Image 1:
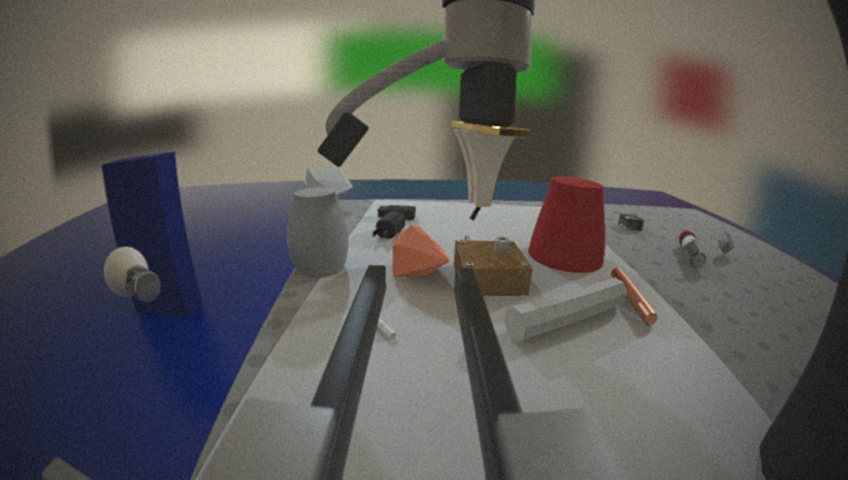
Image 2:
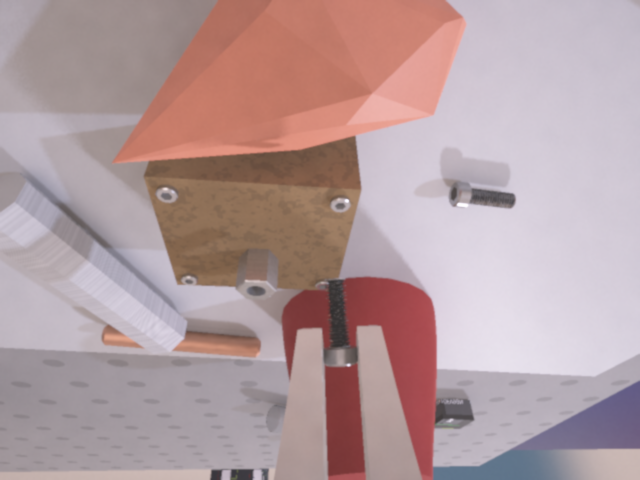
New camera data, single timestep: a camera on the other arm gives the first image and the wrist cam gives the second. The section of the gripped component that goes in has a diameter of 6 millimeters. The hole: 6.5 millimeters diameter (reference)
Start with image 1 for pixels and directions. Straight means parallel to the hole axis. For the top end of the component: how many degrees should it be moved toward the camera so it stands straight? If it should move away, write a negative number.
+13°
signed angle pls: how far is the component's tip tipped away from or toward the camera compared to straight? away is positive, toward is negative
-13°
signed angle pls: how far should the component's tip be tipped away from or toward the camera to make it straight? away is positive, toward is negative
+13°
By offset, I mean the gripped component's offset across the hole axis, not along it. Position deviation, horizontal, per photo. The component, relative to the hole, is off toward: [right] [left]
Left
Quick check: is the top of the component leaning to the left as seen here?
No.
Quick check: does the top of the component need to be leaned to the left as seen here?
Yes.
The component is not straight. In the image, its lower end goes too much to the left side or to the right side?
left
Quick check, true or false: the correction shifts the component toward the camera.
True
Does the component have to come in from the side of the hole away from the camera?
Yes
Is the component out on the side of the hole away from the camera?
Yes
